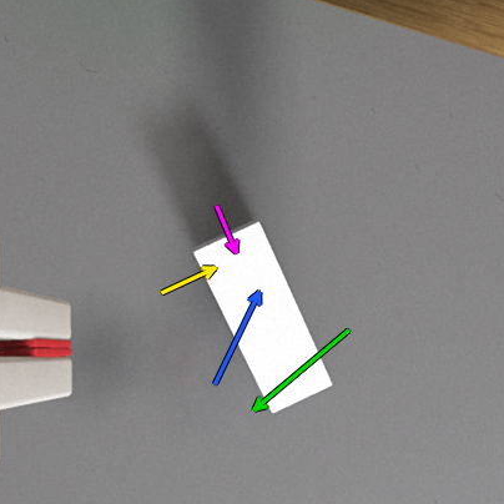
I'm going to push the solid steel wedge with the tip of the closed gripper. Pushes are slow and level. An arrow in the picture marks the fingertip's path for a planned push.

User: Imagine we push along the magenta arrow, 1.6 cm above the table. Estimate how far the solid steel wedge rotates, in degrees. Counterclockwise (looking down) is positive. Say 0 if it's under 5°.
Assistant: 0
